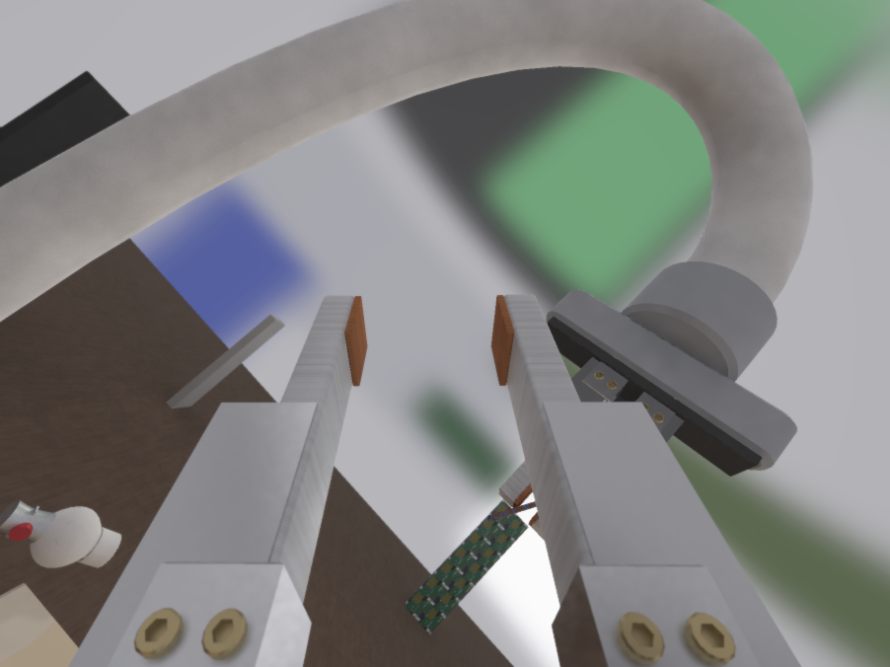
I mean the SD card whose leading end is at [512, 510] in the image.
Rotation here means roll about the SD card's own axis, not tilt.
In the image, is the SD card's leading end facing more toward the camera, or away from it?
Toward

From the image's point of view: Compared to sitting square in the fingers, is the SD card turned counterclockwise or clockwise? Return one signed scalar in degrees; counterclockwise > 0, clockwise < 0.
-28

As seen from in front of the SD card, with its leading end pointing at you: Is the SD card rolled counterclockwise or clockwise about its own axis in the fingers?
Clockwise
